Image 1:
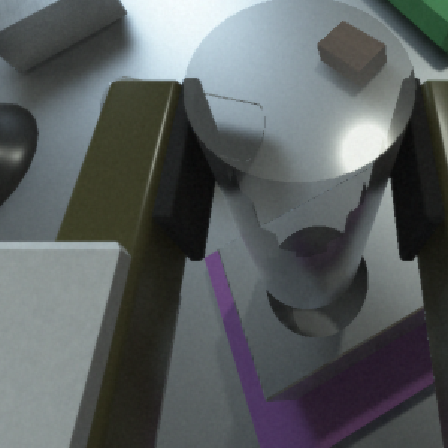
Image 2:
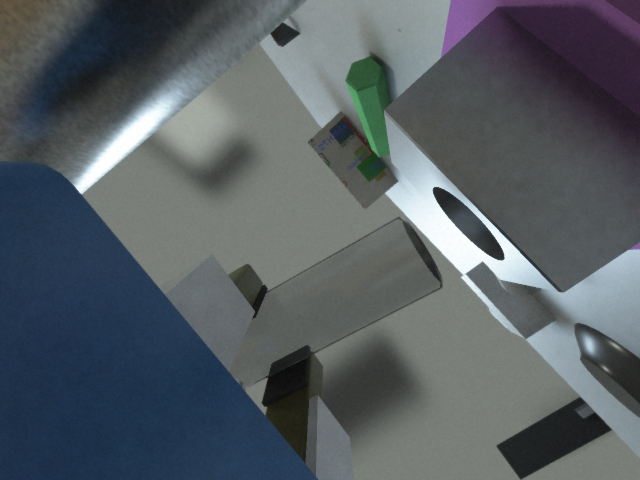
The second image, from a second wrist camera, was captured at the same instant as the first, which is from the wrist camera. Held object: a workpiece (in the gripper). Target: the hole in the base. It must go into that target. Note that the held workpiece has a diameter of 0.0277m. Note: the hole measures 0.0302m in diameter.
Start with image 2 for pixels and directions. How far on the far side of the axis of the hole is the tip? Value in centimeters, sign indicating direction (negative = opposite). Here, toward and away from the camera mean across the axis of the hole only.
+0.28
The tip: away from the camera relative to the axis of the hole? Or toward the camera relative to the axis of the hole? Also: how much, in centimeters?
0.28 cm away
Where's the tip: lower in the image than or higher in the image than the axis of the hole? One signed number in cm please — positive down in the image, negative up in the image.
-0.17
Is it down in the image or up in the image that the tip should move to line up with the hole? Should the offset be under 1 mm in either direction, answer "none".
Down
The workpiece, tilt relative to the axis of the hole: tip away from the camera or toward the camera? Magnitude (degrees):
4 degrees away
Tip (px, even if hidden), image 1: (307, 252)
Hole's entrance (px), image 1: (316, 278)
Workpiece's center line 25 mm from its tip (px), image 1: (306, 220)
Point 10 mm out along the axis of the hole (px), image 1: (310, 270)
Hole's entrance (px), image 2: (465, 223)
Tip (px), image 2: (421, 250)
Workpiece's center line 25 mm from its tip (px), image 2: (356, 285)
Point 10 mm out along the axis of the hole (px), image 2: (439, 243)
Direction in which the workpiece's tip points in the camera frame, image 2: [0.85, -0.50, -0.15]
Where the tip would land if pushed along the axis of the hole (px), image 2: (460, 220)
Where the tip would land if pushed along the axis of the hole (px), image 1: (317, 265)
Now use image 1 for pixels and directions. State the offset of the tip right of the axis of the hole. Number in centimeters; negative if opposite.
+0.03
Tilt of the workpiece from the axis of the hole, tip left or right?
Left
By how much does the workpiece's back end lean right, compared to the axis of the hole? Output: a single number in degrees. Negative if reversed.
+10
